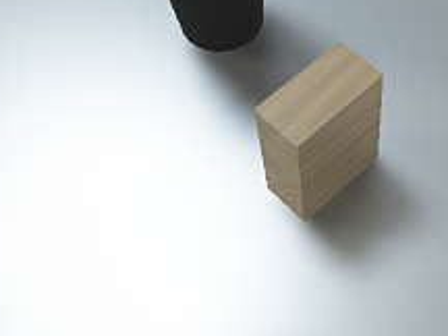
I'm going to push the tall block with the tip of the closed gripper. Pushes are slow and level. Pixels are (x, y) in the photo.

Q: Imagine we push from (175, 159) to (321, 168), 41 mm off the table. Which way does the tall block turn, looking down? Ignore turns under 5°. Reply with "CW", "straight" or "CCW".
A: CCW
